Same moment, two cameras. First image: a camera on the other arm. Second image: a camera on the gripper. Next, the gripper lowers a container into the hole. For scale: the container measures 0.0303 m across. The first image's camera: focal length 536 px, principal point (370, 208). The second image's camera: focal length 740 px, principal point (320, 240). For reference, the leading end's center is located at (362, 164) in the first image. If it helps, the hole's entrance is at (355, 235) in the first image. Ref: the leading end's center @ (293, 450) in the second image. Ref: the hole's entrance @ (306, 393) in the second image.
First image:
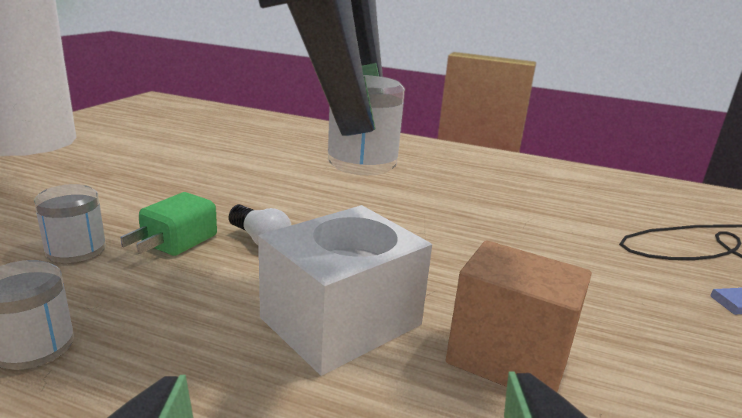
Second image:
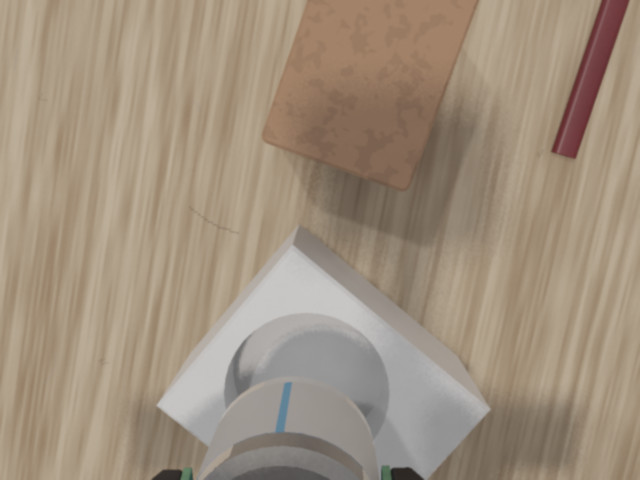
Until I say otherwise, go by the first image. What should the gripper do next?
It's lined up and straight, so slide it straight in.
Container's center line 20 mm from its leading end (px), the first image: (365, 119)
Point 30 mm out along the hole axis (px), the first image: (359, 174)
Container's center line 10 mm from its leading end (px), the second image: (291, 473)
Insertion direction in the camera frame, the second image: [0.01, -0.13, 0.99]
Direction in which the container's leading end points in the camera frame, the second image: [0.01, -0.12, 0.99]
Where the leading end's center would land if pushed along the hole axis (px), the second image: (300, 391)
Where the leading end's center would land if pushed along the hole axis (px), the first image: (357, 234)
